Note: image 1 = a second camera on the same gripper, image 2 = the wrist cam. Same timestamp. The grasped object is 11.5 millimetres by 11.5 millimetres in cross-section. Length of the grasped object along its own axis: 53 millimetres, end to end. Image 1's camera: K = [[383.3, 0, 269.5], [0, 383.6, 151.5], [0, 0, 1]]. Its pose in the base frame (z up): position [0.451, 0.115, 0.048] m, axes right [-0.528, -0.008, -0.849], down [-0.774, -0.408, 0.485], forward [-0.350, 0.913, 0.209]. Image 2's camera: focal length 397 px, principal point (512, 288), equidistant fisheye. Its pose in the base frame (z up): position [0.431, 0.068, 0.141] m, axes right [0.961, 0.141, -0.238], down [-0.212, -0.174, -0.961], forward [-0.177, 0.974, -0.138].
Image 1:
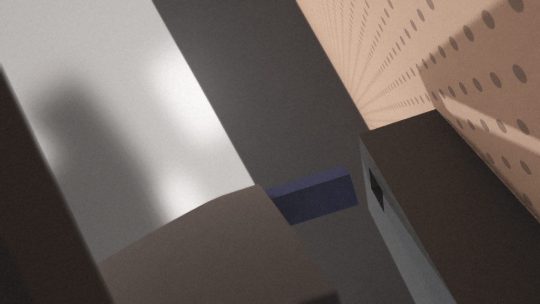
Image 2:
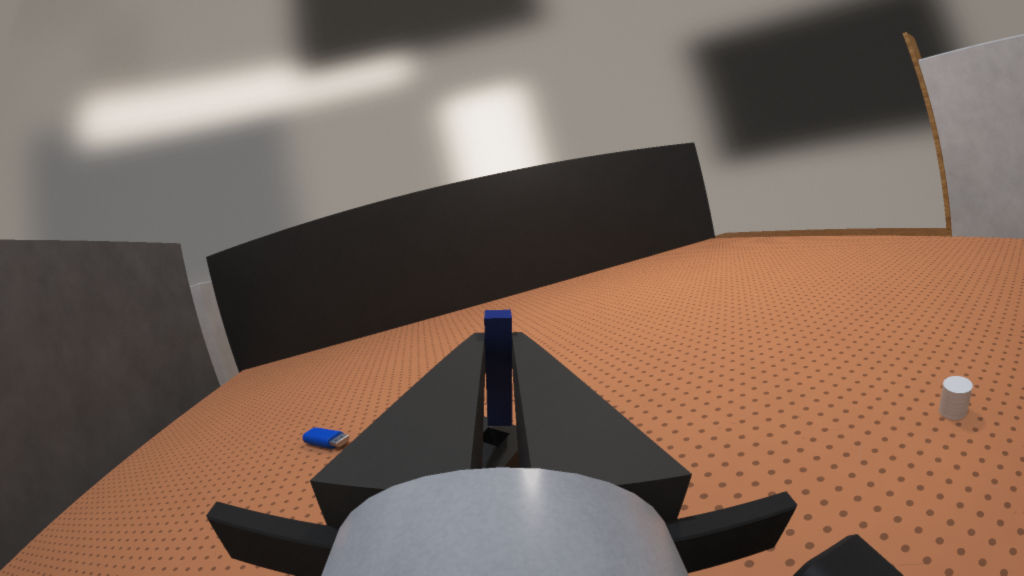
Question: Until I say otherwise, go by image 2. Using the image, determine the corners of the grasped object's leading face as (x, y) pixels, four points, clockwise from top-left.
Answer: (488, 413), (511, 412), (512, 425), (487, 426)
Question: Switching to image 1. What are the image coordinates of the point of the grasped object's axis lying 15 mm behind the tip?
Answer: (309, 197)
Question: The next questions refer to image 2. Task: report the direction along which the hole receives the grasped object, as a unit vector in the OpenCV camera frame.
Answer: [0.00, 0.97, 0.26]
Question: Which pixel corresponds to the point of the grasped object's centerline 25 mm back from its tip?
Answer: (498, 372)
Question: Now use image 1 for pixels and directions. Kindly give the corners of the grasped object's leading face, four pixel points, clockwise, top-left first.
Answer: (342, 165), (349, 173), (358, 204), (351, 193)
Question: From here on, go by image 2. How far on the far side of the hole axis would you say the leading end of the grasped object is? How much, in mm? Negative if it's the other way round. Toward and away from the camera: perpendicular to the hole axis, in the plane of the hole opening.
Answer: 4
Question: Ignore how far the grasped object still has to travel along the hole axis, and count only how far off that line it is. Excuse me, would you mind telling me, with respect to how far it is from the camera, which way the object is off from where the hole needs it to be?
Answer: Too far from the camera
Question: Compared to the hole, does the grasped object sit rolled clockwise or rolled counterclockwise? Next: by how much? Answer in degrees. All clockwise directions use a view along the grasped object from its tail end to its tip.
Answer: 29 degrees counterclockwise
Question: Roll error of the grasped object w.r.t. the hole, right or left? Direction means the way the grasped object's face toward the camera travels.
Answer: Right
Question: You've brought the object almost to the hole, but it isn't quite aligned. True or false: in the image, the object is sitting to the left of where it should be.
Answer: False
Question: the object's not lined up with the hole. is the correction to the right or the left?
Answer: to the left
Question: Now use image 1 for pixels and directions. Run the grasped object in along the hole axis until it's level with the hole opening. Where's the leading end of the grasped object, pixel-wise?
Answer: (370, 177)
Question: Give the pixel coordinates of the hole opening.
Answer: (376, 189)
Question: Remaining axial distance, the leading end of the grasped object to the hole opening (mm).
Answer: 7 mm
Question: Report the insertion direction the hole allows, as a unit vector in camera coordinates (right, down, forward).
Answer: [0.95, -0.31, -0.03]
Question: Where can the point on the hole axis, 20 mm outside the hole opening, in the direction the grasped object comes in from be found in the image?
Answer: (320, 207)
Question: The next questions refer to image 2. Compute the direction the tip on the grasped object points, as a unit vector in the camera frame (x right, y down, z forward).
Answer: [0.00, 0.97, 0.25]
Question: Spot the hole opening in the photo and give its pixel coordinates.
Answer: (493, 436)
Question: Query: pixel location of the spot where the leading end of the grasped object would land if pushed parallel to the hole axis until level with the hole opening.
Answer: (500, 431)
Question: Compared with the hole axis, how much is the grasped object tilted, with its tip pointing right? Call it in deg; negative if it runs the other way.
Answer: 0
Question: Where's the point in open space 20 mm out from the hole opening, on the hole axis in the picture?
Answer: (492, 401)
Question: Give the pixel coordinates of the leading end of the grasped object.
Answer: (499, 419)
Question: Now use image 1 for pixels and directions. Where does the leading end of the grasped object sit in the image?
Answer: (350, 184)
